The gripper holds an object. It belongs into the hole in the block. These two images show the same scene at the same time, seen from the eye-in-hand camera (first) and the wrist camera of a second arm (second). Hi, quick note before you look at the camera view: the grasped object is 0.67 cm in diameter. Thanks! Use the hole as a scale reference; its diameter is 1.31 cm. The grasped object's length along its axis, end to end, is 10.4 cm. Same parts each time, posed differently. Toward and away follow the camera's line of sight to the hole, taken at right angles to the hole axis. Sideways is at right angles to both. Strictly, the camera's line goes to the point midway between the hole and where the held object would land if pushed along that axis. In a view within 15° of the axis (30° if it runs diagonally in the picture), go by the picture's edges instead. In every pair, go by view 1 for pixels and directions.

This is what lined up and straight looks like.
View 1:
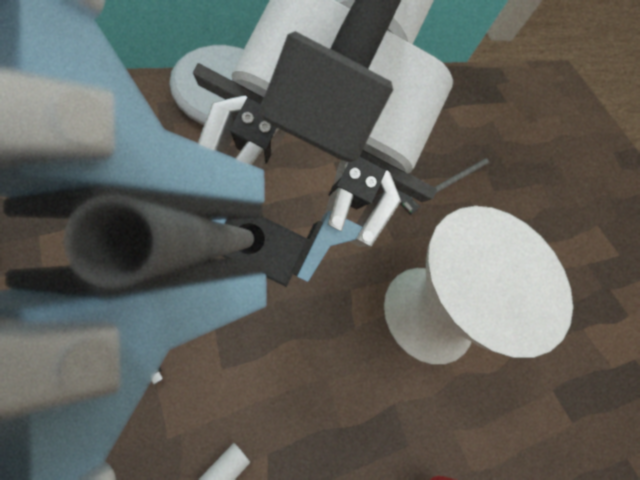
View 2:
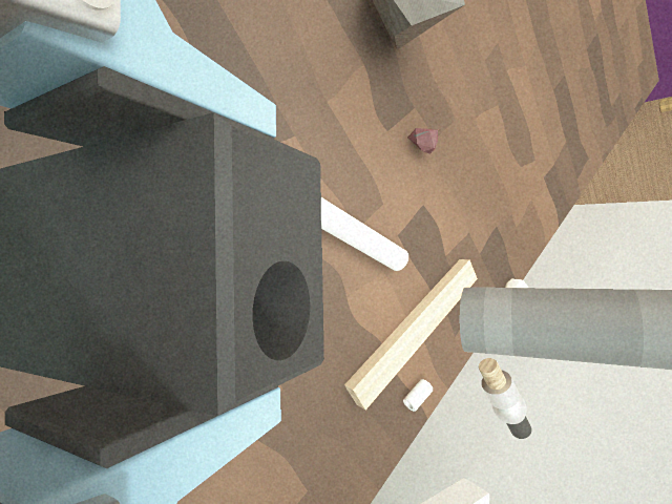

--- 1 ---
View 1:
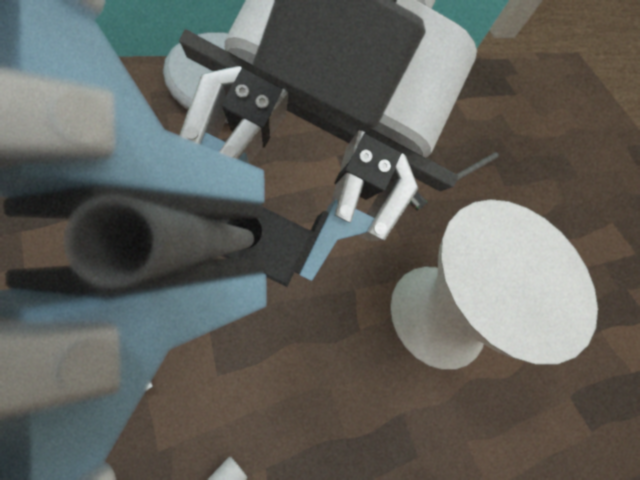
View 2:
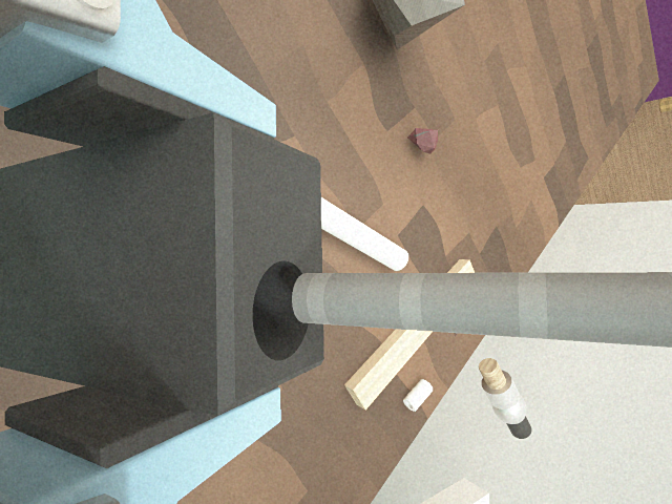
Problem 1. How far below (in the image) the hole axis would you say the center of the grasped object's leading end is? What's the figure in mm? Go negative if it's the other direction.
2.8
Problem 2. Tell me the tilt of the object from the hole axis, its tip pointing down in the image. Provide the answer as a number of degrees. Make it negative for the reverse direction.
0
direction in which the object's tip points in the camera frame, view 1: [-0.11, 0.00, 0.99]
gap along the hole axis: 1.8 mm

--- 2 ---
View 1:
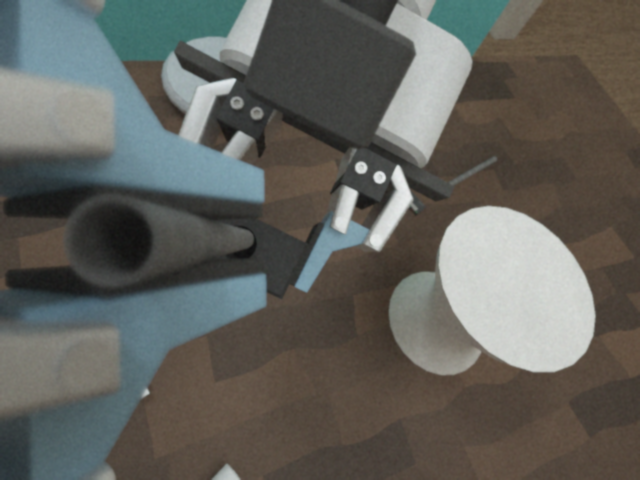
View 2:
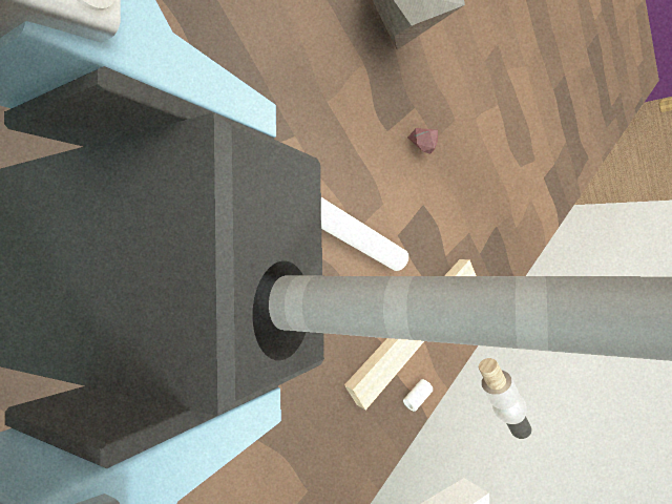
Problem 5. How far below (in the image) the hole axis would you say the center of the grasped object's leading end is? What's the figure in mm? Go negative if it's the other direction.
-1.5
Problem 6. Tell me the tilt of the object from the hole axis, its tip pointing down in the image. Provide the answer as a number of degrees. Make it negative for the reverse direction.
0
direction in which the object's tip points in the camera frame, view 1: [-0.11, 0.00, 0.99]
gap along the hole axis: 1.8 mm

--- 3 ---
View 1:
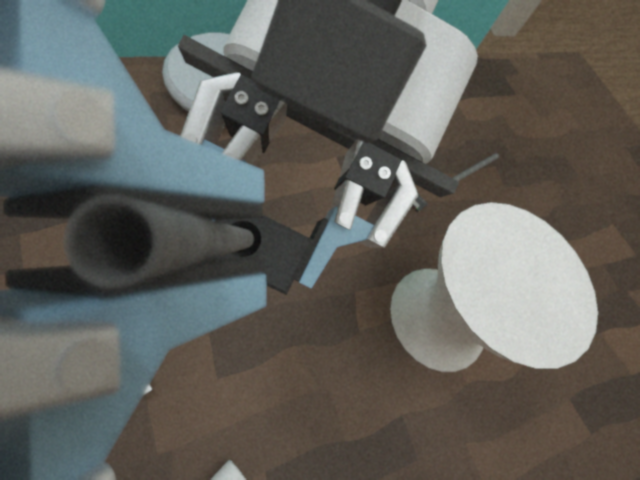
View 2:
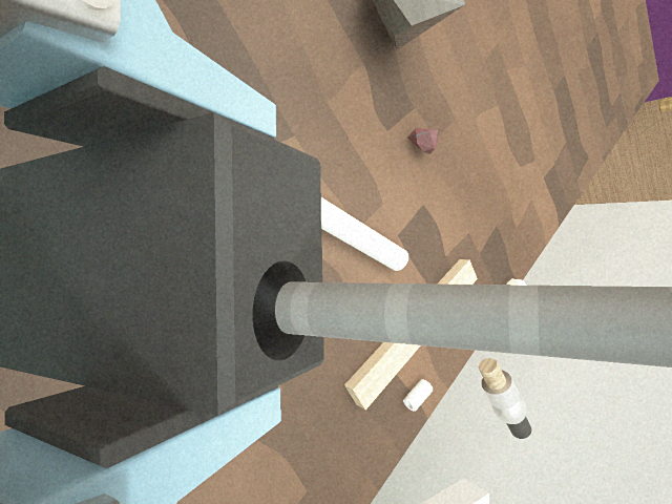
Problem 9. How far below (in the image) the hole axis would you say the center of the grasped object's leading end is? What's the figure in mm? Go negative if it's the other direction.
0.0
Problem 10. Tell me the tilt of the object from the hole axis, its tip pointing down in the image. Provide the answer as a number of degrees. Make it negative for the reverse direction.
0
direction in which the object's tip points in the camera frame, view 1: [-0.11, 0.00, 0.99]
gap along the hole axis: 1.1 mm

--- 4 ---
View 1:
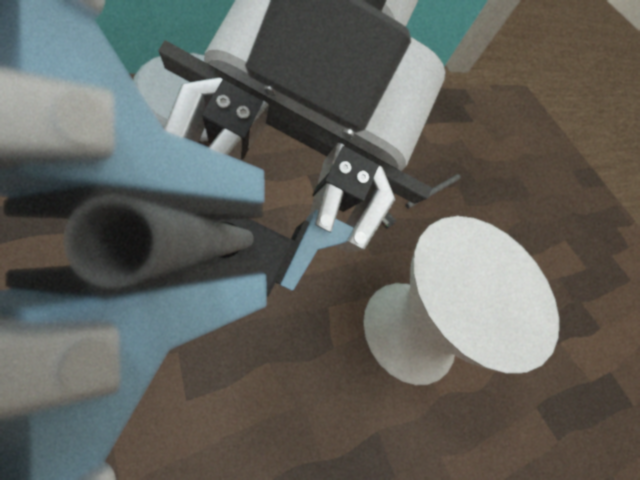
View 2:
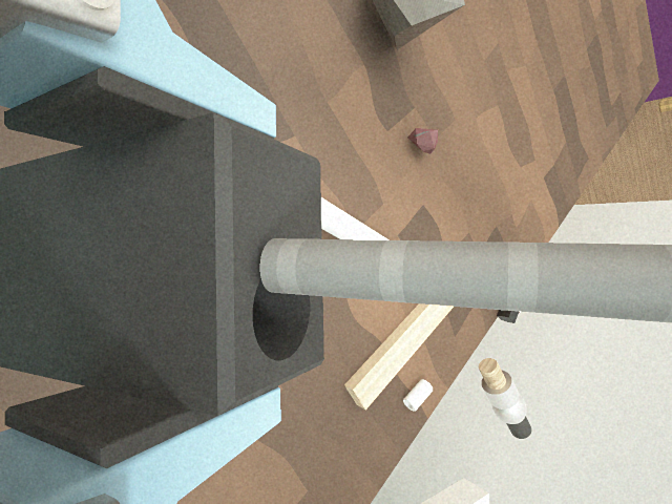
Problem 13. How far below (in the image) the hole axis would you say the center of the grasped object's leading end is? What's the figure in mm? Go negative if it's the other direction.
-0.4
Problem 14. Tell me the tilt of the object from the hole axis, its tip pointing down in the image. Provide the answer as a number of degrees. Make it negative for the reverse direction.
-4
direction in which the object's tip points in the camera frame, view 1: [-0.11, 0.00, 0.99]
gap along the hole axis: 1.0 mm

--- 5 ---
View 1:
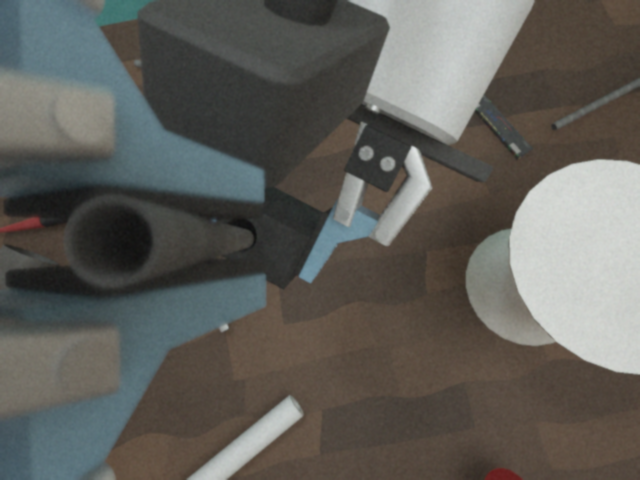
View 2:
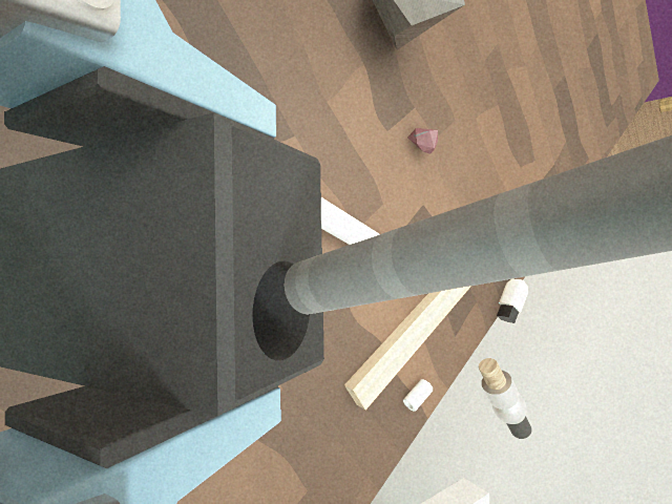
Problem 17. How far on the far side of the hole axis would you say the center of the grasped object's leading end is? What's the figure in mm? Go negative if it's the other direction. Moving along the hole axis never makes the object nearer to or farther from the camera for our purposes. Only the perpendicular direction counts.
-2.7
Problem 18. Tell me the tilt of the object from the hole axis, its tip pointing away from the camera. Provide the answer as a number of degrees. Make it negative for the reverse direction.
22
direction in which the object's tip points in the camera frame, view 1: [-0.11, 0.00, 0.99]
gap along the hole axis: 4.1 mm
